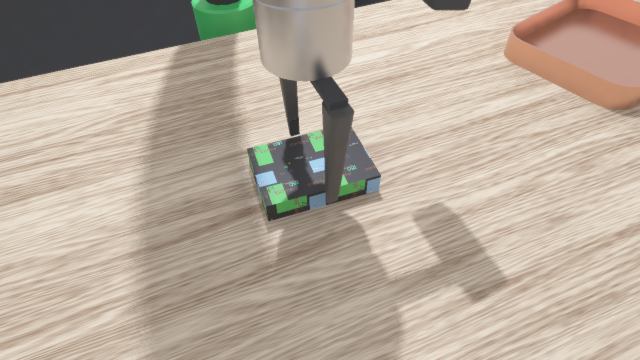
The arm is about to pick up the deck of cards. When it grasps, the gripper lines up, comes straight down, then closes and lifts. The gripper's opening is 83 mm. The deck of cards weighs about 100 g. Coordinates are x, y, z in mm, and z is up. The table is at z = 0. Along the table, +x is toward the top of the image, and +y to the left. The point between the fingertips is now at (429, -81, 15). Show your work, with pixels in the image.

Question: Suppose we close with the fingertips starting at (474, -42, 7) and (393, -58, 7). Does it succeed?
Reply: Open fingertips: (271, 137) and (282, 204)
Their height above the table: 7 mm
Way in: a finger hits the deck of cards at (286, 194).
Answer: No
